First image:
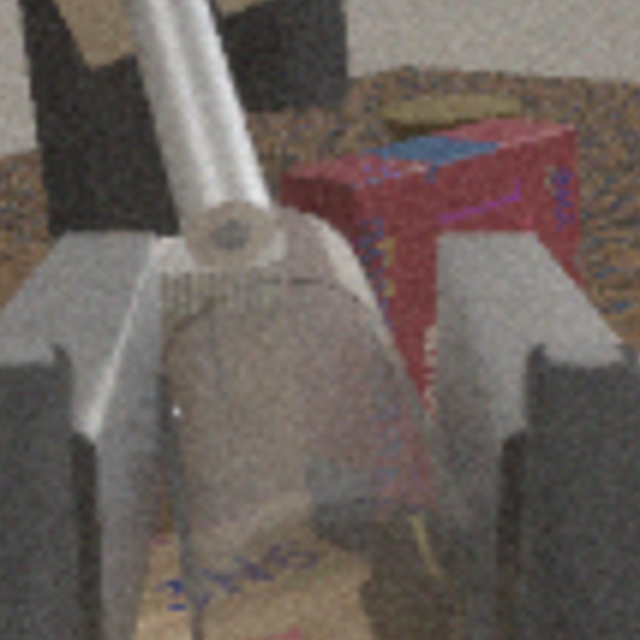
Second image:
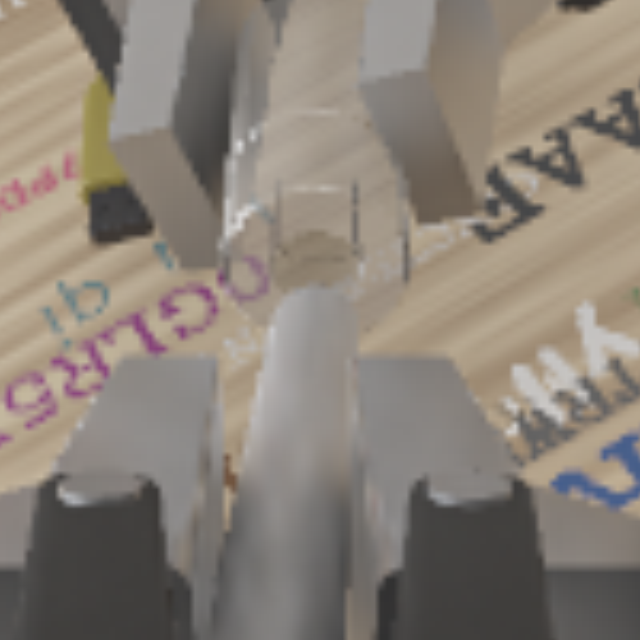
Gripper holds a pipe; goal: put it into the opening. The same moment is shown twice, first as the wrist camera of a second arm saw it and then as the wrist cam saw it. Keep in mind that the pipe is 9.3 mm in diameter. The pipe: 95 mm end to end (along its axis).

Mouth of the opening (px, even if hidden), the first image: (253, 306)
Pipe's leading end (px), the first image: (231, 235)
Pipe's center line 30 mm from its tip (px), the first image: (180, 56)
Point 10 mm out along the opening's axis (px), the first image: (240, 261)
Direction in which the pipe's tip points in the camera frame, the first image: [0.22, 0.70, -0.68]
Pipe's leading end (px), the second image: (315, 328)
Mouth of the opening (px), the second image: (316, 268)
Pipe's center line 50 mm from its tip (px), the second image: (290, 520)
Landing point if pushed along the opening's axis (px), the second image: (315, 257)
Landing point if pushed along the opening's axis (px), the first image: (248, 292)
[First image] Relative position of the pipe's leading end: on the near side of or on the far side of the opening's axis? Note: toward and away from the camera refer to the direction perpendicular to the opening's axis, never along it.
Near side
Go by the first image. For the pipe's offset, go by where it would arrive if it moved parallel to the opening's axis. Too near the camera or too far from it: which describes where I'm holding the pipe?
Too near the camera.
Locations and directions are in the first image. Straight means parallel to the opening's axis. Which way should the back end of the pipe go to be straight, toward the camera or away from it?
Away from the camera, by 19°.
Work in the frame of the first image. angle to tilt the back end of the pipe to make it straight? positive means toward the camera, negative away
-19°
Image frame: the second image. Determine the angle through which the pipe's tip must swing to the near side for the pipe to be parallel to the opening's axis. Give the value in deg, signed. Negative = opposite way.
19
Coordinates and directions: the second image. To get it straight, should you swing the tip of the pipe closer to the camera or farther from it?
closer
